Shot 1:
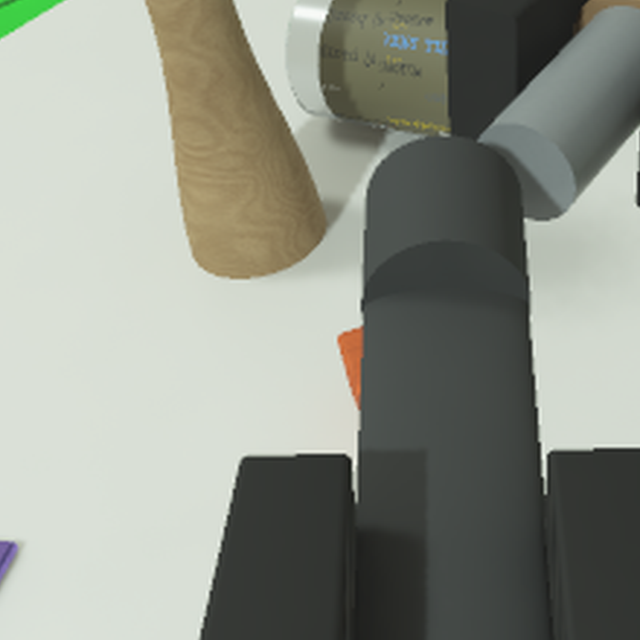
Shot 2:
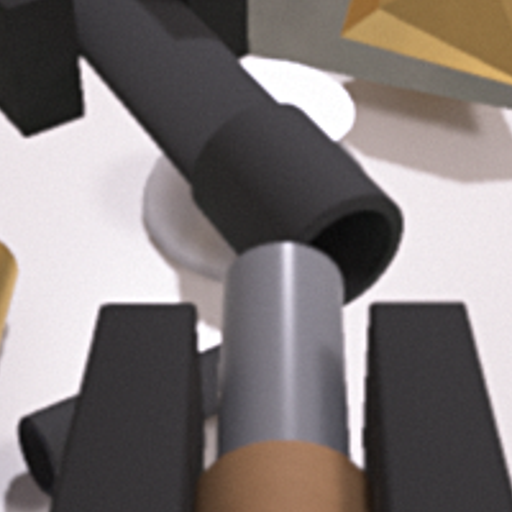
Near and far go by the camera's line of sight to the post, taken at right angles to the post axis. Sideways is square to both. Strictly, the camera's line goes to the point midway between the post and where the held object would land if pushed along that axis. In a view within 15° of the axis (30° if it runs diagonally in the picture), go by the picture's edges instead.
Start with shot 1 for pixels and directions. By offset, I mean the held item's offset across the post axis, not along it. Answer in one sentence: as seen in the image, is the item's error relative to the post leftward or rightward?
Its error is leftward.

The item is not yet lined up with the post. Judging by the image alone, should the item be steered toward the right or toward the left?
Toward the right

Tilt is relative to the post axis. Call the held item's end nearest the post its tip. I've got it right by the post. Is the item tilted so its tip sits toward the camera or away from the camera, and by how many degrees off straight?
Tip away from the camera, 21°

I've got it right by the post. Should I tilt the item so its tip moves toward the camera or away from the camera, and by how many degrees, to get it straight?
Tip toward the camera, 21°

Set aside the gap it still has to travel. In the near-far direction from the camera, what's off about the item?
It's too far from the camera.

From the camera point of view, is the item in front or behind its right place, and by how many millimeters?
Behind, 5 mm

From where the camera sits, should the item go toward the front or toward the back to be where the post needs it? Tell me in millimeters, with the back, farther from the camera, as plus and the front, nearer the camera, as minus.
-5 mm

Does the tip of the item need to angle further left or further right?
Further right
